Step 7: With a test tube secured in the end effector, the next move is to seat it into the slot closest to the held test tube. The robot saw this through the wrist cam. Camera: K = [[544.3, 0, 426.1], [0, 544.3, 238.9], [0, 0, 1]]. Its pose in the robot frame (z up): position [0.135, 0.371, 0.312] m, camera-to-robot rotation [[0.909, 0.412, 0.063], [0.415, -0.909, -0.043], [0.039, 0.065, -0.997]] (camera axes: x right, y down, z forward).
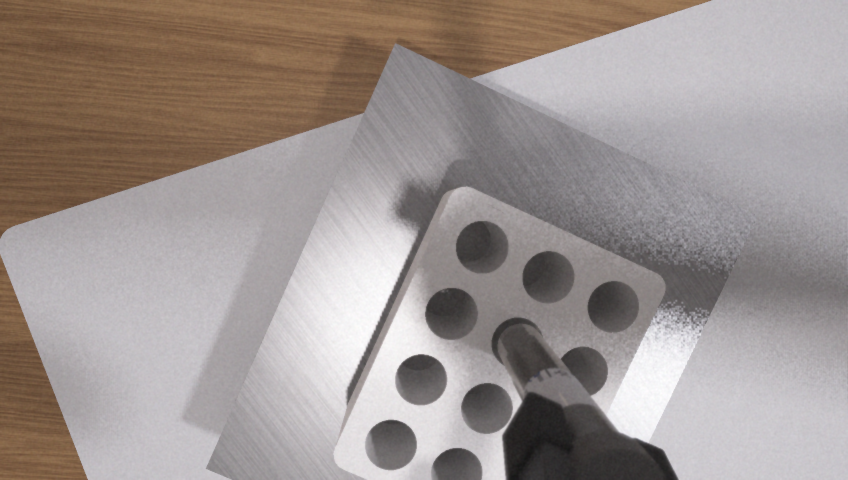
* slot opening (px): (517, 343)
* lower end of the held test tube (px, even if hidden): (519, 345)
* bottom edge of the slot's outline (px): (517, 369)
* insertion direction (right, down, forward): [-0.04, -0.07, 1.00]
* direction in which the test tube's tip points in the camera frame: [-0.02, -0.11, 0.99]
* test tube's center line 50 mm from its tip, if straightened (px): (552, 385)
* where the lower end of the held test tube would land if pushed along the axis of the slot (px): (517, 342)

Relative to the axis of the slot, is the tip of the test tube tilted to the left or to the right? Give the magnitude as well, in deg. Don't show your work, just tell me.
right, 0.8 degrees

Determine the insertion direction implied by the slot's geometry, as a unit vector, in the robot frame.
[0.00, 0.00, -1.00]

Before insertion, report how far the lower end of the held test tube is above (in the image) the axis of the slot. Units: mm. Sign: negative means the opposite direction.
+0.3

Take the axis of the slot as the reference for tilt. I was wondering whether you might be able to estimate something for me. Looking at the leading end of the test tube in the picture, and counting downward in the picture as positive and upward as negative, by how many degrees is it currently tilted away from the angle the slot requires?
-2.7°

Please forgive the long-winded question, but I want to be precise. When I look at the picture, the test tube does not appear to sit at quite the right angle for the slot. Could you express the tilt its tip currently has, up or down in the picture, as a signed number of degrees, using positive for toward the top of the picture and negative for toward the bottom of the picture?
+2.7°
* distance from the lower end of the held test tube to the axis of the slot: 0.3 mm
